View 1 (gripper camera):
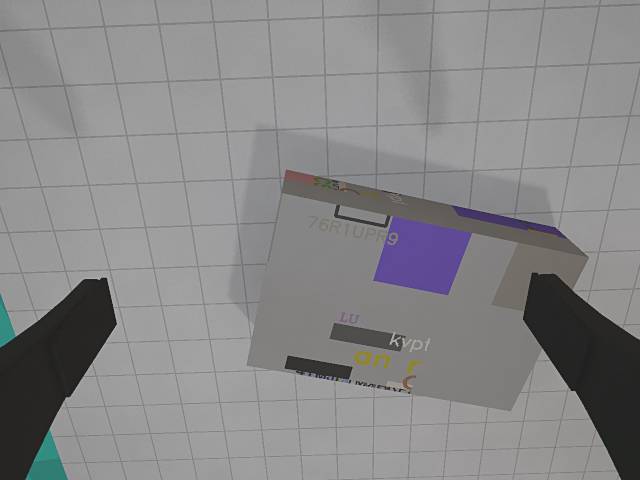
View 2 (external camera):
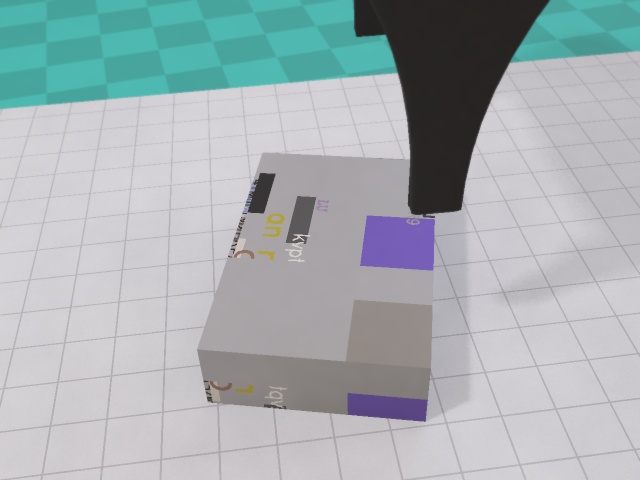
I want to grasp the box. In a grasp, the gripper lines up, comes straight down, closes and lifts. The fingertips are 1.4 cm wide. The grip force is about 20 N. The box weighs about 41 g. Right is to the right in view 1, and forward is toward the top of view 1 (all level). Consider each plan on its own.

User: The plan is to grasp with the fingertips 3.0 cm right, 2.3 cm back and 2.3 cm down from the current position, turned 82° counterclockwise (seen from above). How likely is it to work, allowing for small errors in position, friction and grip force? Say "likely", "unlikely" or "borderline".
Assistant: unlikely

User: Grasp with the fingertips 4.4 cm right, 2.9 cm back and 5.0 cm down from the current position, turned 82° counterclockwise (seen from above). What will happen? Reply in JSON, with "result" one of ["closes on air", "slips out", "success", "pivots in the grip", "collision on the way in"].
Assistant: {"result": "success"}

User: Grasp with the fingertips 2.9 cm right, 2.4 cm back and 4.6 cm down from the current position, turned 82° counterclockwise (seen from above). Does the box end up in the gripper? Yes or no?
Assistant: Yes

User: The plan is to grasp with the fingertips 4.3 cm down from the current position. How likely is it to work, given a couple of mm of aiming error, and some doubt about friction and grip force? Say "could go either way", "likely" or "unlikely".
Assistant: unlikely

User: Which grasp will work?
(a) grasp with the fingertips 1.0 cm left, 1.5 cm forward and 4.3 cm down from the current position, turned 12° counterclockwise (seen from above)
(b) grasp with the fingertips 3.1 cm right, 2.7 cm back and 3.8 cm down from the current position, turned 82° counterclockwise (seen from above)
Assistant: (b)

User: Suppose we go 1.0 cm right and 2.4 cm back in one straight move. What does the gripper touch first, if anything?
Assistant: Nothing

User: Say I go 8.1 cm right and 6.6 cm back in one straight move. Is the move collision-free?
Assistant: Yes

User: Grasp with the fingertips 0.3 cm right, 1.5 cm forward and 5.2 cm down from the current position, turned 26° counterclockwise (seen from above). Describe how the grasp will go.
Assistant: It slips out as the fingers close.

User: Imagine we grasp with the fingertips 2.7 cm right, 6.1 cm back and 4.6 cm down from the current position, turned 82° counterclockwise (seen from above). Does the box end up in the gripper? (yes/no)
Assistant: no

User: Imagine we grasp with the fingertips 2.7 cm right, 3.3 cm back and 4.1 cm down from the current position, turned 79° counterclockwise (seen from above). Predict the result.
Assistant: It's held firmly, and lifts cleanly.
